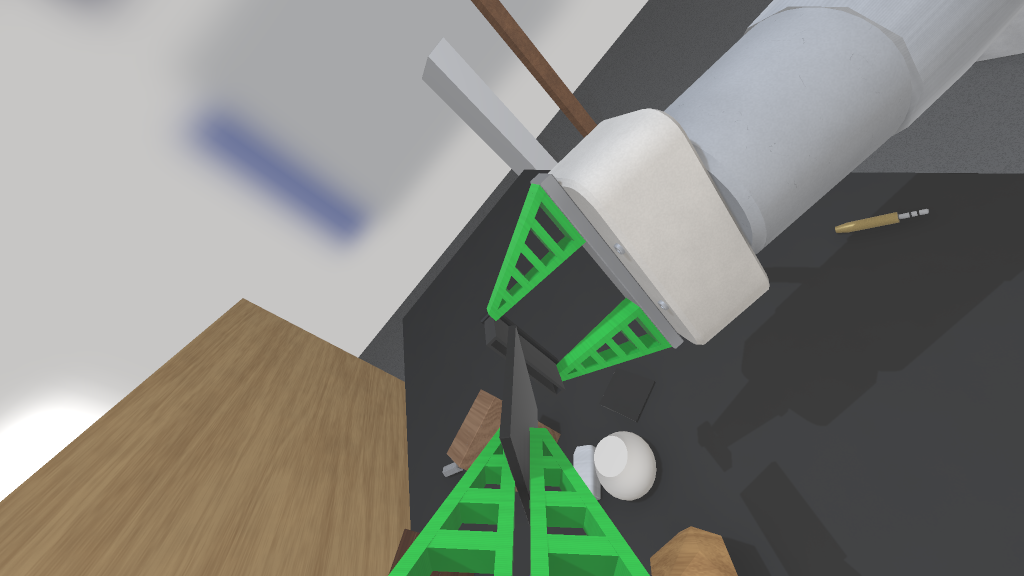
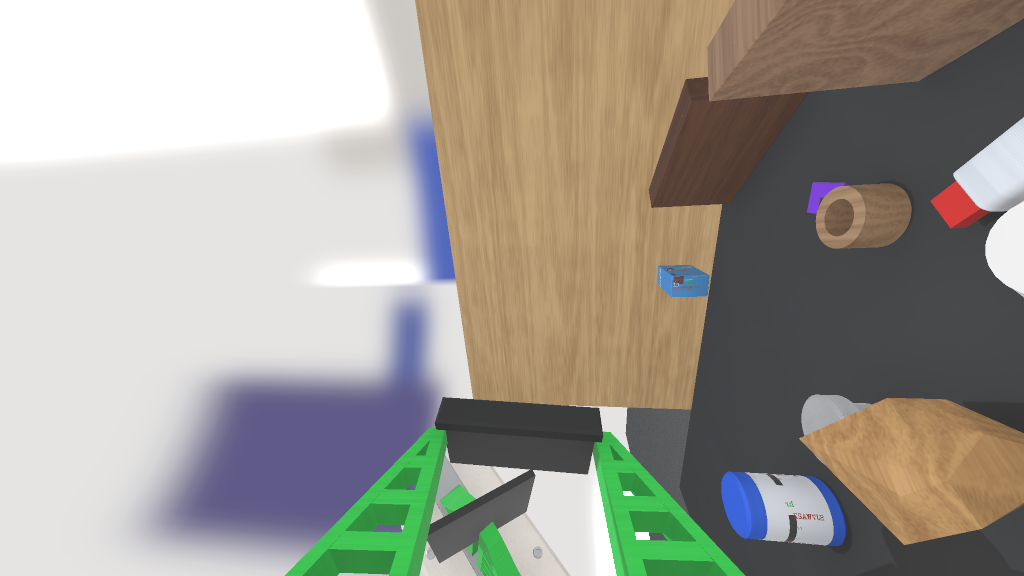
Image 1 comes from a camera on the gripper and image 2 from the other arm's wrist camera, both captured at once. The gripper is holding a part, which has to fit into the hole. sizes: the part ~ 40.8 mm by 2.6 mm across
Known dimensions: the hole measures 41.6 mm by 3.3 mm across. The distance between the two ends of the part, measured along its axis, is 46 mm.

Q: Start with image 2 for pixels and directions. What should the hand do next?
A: Swing the part's back end 2.4° to the right and 9.2° toward the viewer, pivoting on its leading end. Turn it 32.5° anticlockwise, as seen from its back end. Shift the part 12.9 mm to the right and 3.5 mm away from the viewer. Then push it straight in.
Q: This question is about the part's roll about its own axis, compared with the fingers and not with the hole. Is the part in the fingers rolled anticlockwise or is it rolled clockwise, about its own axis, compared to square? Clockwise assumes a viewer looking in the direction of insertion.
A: Anticlockwise
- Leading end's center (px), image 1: (523, 369)
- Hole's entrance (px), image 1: (527, 368)
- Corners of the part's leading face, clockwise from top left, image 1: (508, 325), (515, 324), (537, 408), (530, 409)
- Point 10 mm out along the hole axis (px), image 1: (531, 383)
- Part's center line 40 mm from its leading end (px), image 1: (522, 470)
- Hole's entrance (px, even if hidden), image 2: (518, 459)
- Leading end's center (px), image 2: (482, 500)
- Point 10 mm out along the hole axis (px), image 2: (518, 475)
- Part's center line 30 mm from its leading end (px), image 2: (483, 523)
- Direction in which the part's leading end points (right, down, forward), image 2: [0.04, -0.74, -0.67]
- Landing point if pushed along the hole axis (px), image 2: (479, 474)
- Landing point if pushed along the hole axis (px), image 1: (518, 344)
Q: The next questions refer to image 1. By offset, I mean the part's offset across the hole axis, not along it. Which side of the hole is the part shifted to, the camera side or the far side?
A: The camera side, 13.3 mm.
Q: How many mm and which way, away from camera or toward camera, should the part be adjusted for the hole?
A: 13.3 mm away from the camera.
